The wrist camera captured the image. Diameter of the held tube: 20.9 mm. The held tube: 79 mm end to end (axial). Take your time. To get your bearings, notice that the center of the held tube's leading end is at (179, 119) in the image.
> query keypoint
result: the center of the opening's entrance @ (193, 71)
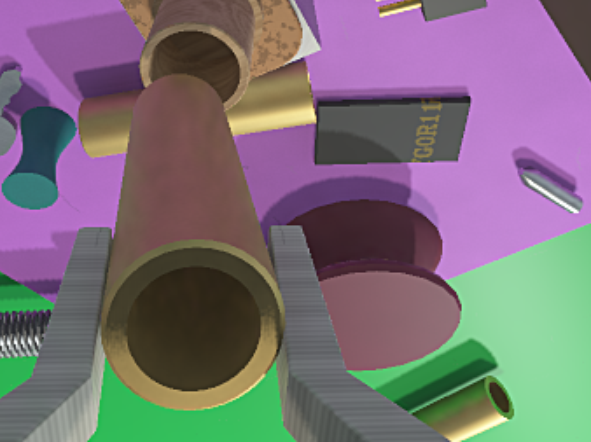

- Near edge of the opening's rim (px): (204, 32)
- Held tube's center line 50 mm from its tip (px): (186, 216)
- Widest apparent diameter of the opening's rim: 93 px
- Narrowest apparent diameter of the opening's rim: 79 px
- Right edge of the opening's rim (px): (239, 83)
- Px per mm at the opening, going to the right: 4.2
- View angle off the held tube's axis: 17°
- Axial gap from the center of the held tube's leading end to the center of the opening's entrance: 0.0149 m
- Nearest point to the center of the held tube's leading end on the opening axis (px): (185, 106)
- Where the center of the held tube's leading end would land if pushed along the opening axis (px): (188, 83)
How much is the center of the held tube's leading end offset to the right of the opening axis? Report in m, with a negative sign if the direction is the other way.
-0.0006
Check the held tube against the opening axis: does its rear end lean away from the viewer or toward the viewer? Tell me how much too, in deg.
Toward, 20°
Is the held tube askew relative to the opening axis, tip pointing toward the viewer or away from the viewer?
Away
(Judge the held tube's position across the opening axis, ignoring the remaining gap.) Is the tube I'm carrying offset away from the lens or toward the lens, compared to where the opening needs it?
It's offset away from the lens.
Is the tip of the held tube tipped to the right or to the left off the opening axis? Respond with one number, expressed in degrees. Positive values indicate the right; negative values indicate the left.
-6
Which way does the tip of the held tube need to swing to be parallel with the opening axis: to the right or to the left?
Right
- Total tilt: 21°
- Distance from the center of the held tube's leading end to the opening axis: 0.0038 m
